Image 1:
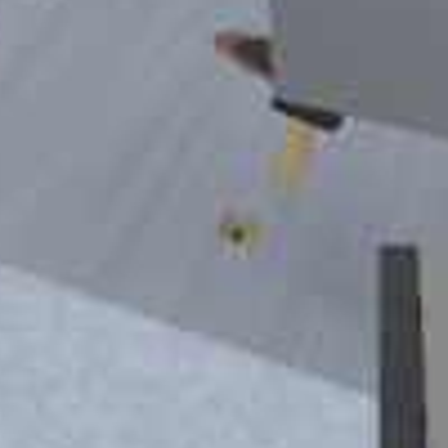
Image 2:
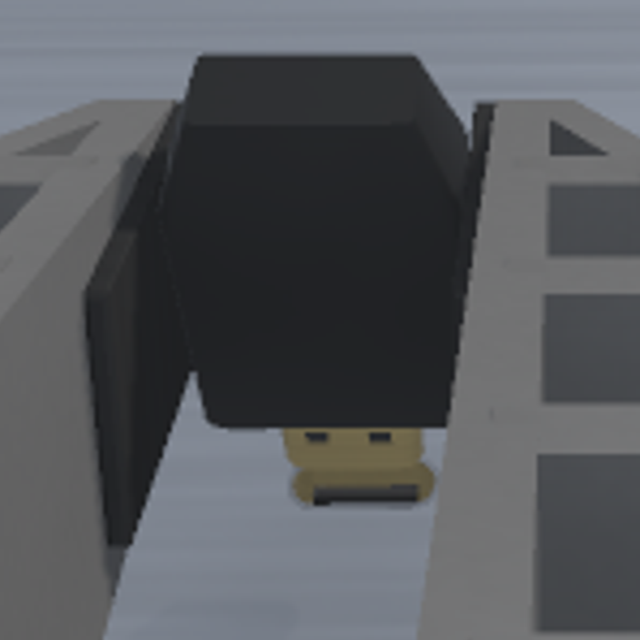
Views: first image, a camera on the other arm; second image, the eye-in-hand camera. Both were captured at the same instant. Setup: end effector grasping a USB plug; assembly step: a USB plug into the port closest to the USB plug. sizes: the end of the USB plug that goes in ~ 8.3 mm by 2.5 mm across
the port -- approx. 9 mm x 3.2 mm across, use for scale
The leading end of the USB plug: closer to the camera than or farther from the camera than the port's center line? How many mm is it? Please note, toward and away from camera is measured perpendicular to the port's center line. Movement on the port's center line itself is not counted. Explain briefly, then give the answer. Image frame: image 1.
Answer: Image 1: tip at (283, 172), port at (238, 228)
Image 2: tip at (355, 452), port at (364, 483)
Let g be the gap along the axis, d the offset away from image 1's camera, and s the offset to the right in image 1
s ≈ 2.3 mm
In image 1 it looks 6.1 mm out along the axis: 0.96 g + 0.28 d = 6.1
In image 2 it looks -0.3 mm across the axis (right is positive): 0.99 d - 0.14 s = -0.3
Solving: g = 6.3 mm, d = 0.0 mm
Answer: 0.0 mm

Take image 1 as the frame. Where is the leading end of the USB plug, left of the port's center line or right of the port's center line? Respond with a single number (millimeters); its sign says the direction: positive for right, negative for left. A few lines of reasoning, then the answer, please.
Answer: Tip at (283, 172), port at (238, 228)
Gap along the axis ≈ 6.4 mm
Pushed straight in, it lands at (261, 236)
Its miss has a component of 24.7 px right
Scale that way ≈ 10.89 px/mm
Offset = 24.7 / 10.89 = 2.3 mm
Answer: 2.3
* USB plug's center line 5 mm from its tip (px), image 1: (303, 123)
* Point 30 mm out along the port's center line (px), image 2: (324, 146)
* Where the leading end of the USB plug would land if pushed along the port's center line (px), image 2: (362, 514)

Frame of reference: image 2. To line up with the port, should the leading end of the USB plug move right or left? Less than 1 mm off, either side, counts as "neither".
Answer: neither
